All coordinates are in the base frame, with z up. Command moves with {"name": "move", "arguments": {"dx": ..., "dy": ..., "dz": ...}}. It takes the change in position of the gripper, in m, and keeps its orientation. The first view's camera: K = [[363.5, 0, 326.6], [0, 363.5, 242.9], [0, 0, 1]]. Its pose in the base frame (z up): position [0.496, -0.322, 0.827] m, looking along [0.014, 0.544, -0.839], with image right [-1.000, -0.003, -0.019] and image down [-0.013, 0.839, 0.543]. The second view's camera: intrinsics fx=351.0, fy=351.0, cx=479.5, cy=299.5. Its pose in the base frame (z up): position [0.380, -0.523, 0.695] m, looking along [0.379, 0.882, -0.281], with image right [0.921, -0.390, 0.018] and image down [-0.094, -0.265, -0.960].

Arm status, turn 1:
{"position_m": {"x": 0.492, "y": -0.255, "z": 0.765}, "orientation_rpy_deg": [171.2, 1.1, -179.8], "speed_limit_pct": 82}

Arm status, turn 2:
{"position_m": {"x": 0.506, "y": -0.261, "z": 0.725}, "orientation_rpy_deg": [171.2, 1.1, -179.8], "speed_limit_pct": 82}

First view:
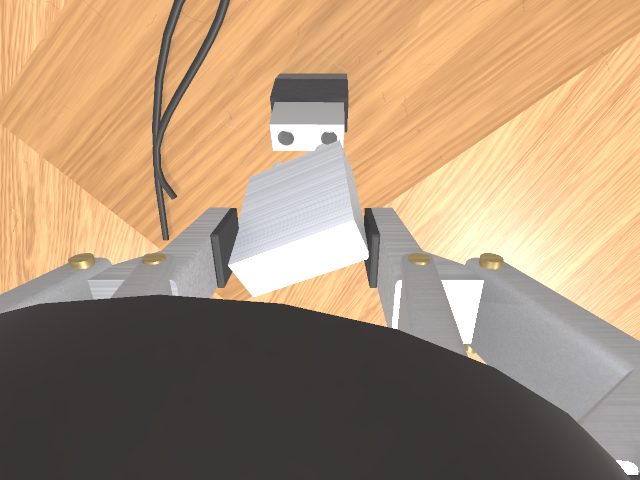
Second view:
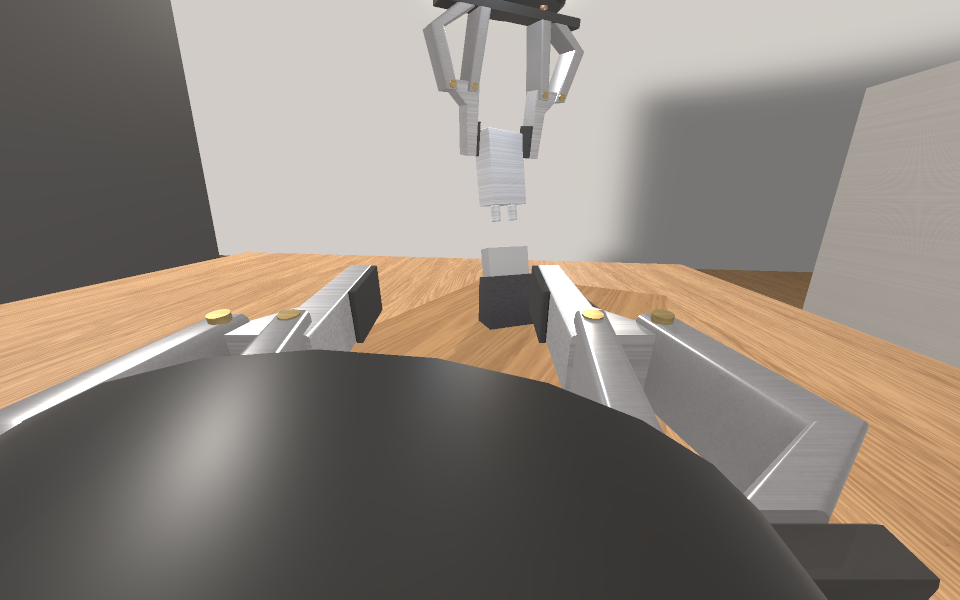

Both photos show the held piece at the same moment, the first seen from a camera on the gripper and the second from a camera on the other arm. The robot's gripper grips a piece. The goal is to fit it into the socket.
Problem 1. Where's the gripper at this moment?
{"x": 0.506, "y": -0.261, "z": 0.725}

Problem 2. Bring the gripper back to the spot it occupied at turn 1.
{"name": "move", "arguments": {"dx": -0.014, "dy": 0.006, "dz": 0.040}}

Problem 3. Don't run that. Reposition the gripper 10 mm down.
{"name": "move", "arguments": {"dx": 0.000, "dy": 0.000, "dz": -0.010}}
